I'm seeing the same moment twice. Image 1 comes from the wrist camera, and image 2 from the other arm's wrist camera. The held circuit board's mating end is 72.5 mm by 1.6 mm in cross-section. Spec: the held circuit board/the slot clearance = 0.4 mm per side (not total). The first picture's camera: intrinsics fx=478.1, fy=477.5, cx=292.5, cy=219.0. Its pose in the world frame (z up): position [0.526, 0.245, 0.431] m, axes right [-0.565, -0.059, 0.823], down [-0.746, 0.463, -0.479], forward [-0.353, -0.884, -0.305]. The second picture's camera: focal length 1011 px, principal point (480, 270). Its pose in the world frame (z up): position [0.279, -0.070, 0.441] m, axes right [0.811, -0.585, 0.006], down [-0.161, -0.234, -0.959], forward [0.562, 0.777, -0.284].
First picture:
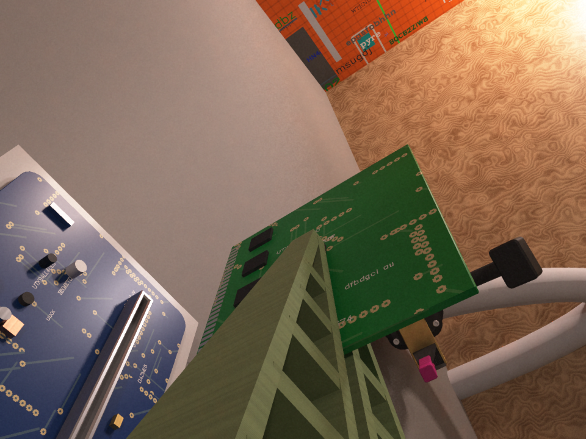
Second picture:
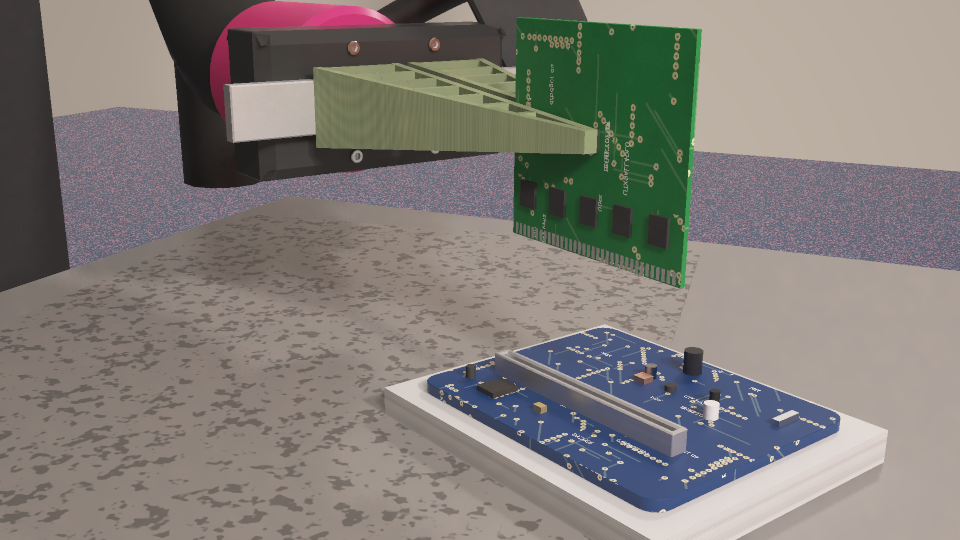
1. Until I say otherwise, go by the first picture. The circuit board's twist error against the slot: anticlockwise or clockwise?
The twist error is clockwise.
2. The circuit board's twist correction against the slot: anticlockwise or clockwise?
The twist correction is anticlockwise.
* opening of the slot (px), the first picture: (110, 375)
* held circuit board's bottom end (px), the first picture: (210, 317)
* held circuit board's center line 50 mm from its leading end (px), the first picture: (369, 231)
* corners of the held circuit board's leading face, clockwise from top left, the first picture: (231, 249), (233, 252), (178, 425), (173, 420)
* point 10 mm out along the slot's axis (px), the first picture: (134, 362)
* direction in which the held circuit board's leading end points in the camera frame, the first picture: [-0.82, 0.48, 0.31]
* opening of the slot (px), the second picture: (582, 387)
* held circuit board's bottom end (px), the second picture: (590, 257)
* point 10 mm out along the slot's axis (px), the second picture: (583, 356)
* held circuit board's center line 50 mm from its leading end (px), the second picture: (597, 85)
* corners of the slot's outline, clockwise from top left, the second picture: (503, 353), (509, 352), (676, 426), (670, 429)
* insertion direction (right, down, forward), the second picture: [-0.01, 0.96, 0.28]
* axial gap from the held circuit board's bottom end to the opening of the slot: 40.5 mm
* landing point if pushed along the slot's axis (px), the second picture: (585, 385)
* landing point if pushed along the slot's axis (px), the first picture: (107, 373)
